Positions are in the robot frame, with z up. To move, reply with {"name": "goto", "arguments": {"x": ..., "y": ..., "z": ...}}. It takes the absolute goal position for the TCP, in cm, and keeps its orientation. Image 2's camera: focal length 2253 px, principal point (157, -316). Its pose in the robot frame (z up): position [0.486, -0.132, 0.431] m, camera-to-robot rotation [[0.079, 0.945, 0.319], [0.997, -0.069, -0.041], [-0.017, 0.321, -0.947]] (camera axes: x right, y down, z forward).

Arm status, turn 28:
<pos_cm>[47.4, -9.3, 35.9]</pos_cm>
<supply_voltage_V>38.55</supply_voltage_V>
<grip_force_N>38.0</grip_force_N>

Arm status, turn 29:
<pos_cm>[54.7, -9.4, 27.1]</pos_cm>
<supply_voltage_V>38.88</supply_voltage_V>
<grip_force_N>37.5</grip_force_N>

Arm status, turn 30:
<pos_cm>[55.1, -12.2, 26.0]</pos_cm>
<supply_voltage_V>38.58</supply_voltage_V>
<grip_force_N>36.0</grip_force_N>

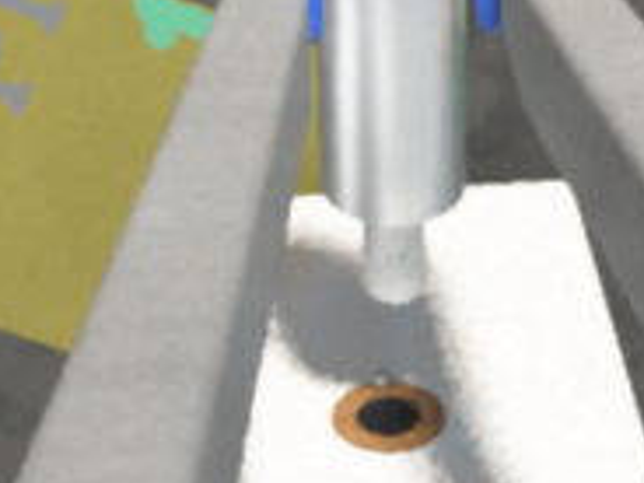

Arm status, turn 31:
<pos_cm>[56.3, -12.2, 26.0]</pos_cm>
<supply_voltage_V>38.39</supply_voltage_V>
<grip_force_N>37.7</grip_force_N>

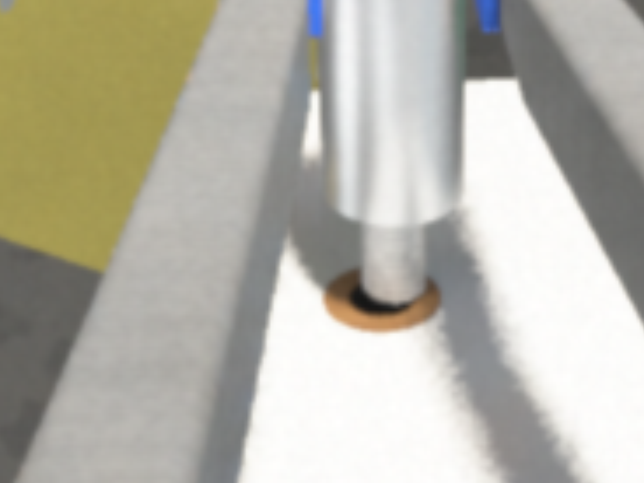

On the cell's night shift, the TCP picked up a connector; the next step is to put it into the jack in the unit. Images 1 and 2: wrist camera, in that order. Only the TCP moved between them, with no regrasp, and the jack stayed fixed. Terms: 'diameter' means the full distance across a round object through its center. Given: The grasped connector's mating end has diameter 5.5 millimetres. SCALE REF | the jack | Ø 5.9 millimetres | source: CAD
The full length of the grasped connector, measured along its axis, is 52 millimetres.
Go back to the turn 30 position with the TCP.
{"name": "goto", "arguments": {"x": 55.1, "y": -12.2, "z": 26.0}}
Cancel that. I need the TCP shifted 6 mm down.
{"name": "goto", "arguments": {"x": 56.3, "y": -12.2, "z": 25.4}}
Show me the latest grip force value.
37.7 N
